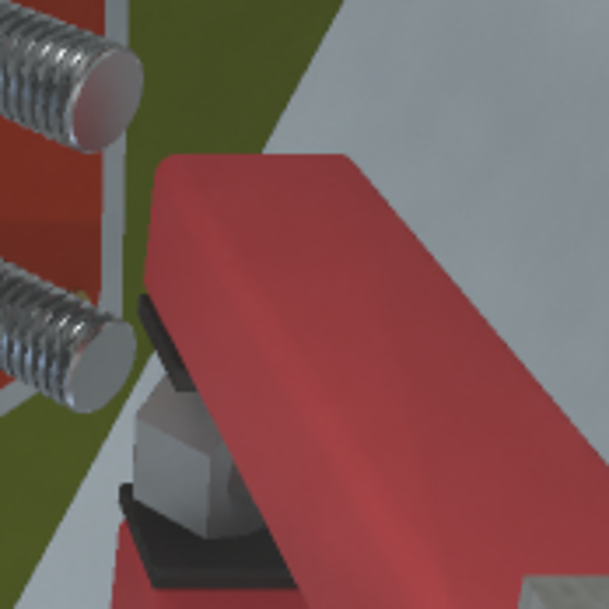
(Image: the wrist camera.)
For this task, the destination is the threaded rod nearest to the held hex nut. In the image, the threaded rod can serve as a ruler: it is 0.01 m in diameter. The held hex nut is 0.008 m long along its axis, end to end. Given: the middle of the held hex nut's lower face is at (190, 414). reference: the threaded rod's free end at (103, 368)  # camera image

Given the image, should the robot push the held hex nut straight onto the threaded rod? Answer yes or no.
Yes. It's lined up and straight, so slide it straight on.
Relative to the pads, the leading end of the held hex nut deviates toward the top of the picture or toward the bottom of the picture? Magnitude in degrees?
Unclear from this view: somewhere between 18 degrees up and 12 degrees down. A closer look or another angle would help.
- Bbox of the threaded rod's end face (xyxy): [69, 321, 137, 414]
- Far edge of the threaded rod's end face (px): (127, 380)
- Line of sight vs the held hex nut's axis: 61 degrees
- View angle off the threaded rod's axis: 59 degrees
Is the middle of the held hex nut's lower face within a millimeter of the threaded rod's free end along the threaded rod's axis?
No
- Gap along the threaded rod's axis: 10.2 mm
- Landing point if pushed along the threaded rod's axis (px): (103, 369)
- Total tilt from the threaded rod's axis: 0 degrees
